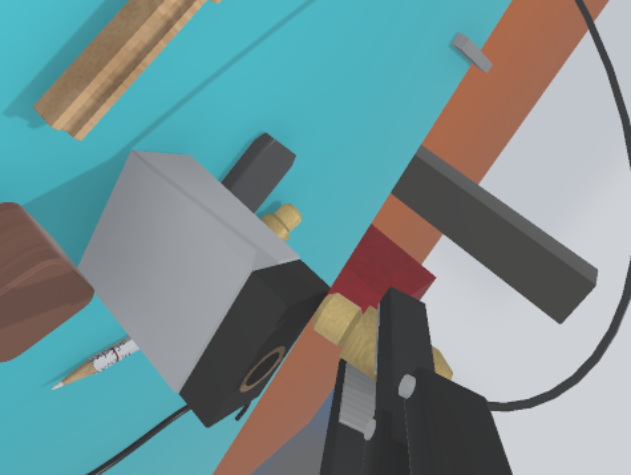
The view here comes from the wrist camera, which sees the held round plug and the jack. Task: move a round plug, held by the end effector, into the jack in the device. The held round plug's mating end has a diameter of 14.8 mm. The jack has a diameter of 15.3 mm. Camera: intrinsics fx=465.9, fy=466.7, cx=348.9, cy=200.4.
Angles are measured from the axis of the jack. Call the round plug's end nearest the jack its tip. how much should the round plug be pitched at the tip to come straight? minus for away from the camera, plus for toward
-6°

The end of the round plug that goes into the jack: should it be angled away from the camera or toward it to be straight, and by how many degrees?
Away from the camera, 6°

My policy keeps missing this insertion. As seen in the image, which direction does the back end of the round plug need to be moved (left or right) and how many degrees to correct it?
Left, 10 degrees

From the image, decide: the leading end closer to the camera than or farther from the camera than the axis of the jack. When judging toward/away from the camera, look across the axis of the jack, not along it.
Closer

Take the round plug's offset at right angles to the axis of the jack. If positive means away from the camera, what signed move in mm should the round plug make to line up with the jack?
+10 mm

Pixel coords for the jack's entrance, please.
(263, 368)

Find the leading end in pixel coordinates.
(320, 307)

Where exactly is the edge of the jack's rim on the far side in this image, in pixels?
(268, 371)

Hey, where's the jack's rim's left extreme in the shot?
(246, 386)

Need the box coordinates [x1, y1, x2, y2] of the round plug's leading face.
[312, 294, 329, 320]

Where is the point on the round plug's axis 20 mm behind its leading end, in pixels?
(369, 340)

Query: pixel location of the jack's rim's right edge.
(279, 352)

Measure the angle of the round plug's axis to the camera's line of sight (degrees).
82°

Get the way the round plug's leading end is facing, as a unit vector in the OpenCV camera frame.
[-0.84, -0.50, 0.21]

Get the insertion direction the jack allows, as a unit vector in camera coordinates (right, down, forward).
[-0.72, -0.59, 0.35]

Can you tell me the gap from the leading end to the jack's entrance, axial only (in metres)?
0.002 m

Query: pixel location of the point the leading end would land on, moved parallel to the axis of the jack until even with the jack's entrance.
(316, 302)
